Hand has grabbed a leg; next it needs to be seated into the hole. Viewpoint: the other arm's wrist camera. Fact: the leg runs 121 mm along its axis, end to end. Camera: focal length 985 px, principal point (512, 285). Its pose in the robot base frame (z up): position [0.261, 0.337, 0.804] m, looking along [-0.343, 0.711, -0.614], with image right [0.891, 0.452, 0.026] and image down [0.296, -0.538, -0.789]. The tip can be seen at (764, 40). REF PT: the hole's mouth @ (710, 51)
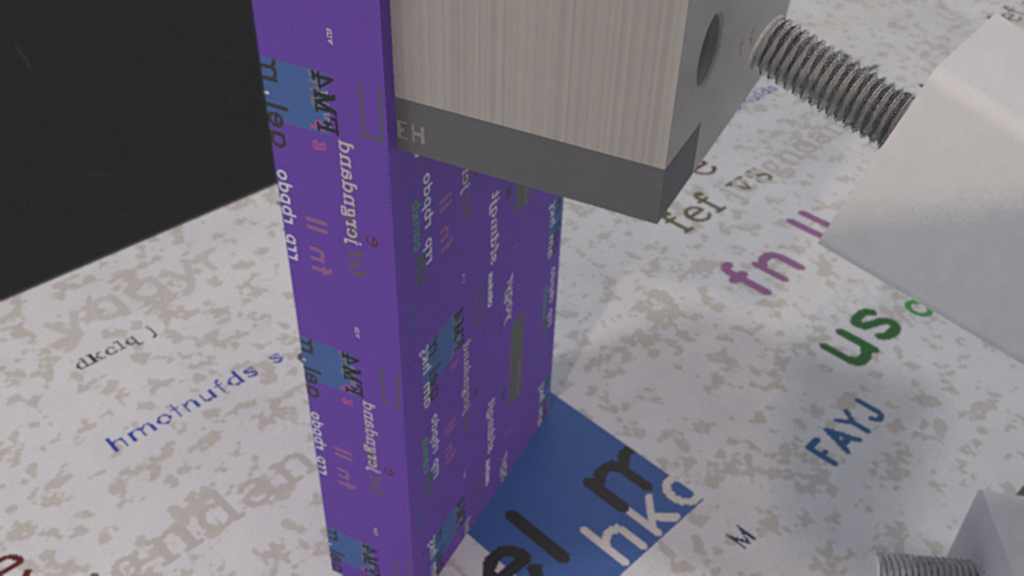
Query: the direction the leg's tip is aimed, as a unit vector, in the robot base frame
[-0.95, 0.18, 0.26]

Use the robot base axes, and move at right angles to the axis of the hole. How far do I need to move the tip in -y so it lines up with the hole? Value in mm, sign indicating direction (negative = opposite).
+7.2

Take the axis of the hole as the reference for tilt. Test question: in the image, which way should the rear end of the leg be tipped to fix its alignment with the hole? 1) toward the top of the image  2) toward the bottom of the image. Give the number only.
1

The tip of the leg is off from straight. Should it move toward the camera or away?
toward

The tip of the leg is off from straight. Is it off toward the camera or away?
away

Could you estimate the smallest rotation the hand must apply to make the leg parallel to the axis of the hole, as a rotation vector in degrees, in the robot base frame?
[0, -15, 11]

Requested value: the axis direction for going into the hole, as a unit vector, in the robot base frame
[-1.00, 0.00, 0.00]

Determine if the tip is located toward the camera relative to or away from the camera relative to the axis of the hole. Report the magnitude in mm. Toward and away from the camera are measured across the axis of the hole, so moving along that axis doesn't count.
away, 6.6 mm

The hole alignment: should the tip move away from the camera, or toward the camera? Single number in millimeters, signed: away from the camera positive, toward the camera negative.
-6.6

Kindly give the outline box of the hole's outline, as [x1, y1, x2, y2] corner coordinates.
[697, 14, 722, 87]

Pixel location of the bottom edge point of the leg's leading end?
(747, 66)

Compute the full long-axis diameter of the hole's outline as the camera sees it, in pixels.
75 px

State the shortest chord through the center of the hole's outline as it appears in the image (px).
16 px

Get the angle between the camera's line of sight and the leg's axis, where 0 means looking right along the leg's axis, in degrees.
76.7 degrees

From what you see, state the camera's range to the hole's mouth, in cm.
13.1 cm

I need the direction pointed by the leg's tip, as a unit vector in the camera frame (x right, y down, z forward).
[-0.76, -0.59, 0.29]

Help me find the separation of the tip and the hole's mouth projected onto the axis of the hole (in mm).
5.1 mm

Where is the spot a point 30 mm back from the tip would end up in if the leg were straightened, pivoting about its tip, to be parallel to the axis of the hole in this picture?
(1008, 92)
